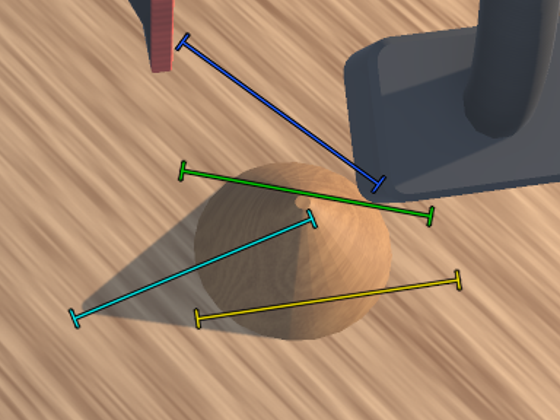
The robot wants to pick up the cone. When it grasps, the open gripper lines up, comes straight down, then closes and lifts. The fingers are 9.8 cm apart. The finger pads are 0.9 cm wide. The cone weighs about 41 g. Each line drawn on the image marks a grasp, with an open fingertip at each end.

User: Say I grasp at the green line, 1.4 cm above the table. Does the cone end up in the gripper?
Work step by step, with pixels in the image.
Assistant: Open fingertips: (182, 170) and (430, 216)
Way in: clear.
The fingers overlap it by 1.4 cm from their tips.
They meet a corner or a slope.
That's too steep for friction to hold.
Answer: No
